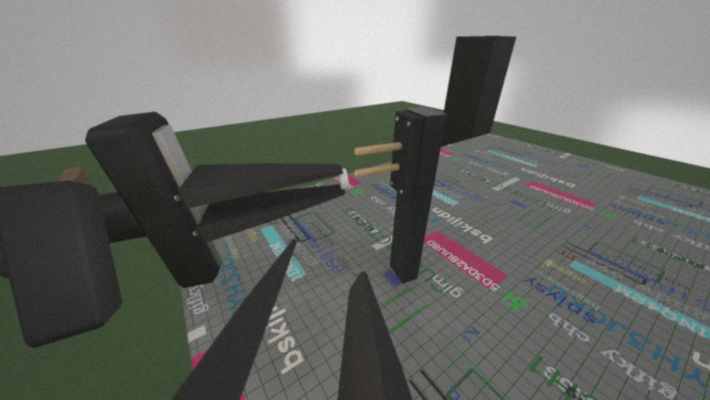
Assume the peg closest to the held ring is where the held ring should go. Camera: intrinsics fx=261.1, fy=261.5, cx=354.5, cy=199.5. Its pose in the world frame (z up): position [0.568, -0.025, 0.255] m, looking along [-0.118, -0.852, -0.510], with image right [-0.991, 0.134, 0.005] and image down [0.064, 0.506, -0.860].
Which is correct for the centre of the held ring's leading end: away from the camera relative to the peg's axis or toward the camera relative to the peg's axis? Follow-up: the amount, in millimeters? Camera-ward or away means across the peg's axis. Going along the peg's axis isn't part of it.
Can't tell exactly from this view: probably between 6.0 mm toward and 6.0 mm away. A closer look or another angle would help.
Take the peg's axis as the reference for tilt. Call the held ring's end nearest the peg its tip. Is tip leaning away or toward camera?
toward
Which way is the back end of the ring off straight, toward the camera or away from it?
Away from the camera, by 11°.
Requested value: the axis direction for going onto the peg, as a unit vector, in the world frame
[-0.97, -0.24, 0.00]
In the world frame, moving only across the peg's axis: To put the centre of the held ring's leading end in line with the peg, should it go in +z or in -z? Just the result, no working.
+z
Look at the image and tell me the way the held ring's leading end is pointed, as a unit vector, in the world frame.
[-0.99, -0.07, 0.09]
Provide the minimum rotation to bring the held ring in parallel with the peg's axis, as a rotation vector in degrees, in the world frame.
[1, -5, 10]
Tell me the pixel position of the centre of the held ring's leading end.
(346, 178)
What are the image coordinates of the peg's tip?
(355, 173)
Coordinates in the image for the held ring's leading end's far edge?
(345, 178)
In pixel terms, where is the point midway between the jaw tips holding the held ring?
(343, 179)
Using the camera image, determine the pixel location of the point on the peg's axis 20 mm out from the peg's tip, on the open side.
(334, 177)
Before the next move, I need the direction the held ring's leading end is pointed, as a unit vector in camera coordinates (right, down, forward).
[0.98, -0.17, 0.13]
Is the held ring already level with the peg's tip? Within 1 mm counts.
No
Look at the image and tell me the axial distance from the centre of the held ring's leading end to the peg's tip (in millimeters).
9.4 mm
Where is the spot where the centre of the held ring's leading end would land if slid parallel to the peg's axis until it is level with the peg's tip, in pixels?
(356, 176)
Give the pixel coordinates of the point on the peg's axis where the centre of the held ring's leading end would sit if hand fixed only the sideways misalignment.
(345, 175)
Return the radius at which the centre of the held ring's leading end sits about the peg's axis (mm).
3.5 mm
